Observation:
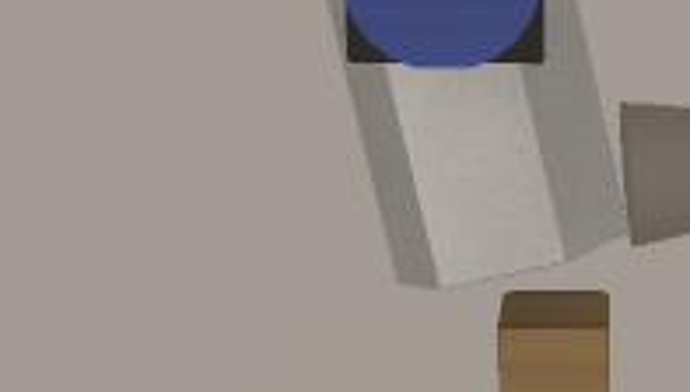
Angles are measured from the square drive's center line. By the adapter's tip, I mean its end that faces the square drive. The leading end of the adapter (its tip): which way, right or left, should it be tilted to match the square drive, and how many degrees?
Left, 13°
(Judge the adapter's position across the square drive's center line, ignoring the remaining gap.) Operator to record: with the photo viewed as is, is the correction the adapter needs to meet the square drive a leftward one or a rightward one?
Rightward
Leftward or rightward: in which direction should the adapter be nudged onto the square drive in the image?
Rightward
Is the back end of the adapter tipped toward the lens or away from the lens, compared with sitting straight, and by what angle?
Away from the lens, 9°
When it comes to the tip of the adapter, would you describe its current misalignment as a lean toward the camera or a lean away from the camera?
Toward
